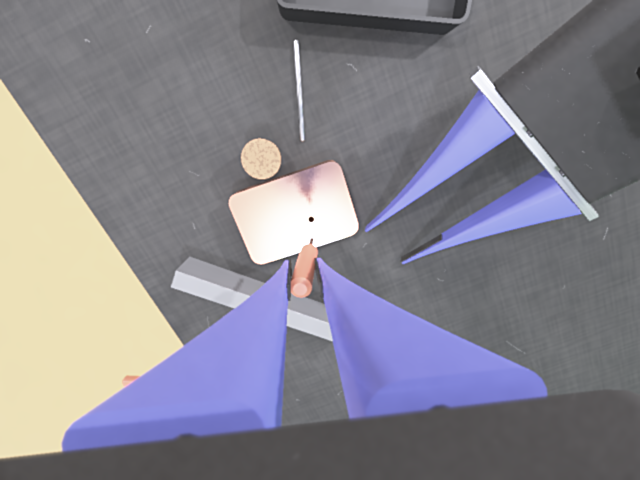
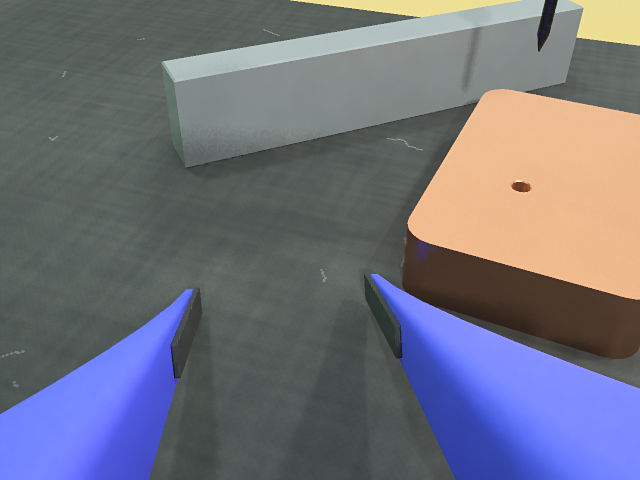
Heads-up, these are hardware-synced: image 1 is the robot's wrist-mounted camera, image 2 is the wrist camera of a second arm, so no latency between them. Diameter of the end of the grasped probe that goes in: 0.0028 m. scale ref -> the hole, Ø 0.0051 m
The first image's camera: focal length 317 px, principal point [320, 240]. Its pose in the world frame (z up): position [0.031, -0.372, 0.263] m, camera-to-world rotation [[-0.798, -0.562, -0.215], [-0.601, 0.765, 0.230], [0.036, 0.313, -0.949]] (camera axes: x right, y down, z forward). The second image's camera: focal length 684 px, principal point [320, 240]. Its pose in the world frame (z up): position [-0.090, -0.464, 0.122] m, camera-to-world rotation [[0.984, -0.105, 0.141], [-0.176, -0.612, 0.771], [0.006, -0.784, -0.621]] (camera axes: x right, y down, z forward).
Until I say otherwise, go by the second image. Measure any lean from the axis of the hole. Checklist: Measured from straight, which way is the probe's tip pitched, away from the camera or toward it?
The tip is pitched 4.7° toward the camera.
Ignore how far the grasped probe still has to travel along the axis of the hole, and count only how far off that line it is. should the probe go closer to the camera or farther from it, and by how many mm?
closer to the camera, 1 mm
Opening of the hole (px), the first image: [311, 219]
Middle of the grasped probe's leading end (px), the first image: [312, 237]
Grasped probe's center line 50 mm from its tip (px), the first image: [305, 266]
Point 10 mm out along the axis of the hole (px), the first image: [311, 222]
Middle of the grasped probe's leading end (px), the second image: [538, 51]
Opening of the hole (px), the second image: [521, 186]
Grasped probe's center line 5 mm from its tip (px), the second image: [544, 30]
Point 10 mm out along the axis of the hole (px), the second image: [528, 154]
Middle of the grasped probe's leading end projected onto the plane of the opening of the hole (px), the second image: [510, 182]
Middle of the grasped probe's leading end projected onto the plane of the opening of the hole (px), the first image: [311, 223]
